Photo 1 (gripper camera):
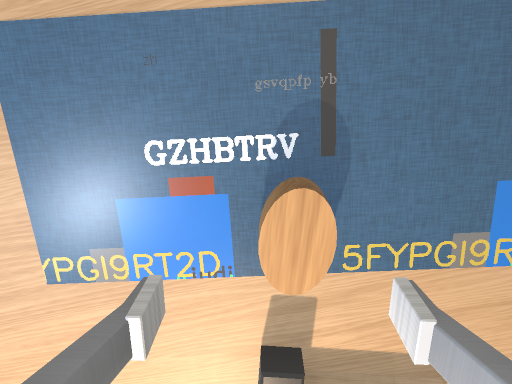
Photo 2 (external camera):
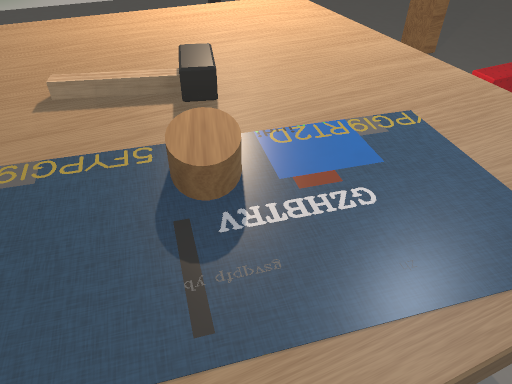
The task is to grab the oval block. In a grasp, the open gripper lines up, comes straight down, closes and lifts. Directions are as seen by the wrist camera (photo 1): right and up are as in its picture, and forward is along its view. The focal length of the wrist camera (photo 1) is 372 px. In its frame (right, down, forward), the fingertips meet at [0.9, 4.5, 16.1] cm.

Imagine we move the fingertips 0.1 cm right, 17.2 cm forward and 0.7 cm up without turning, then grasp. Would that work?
No

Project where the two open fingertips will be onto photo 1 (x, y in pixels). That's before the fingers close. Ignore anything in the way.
[212, 234] and [322, 235]

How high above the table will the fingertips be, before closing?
1.8 cm

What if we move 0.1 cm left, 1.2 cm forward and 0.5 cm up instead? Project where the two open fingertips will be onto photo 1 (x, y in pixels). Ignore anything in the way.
[167, 277] and [378, 279]

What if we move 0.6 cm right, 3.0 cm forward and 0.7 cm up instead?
[189, 265] and [381, 267]

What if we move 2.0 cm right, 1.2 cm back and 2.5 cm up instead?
[205, 240] and [450, 243]
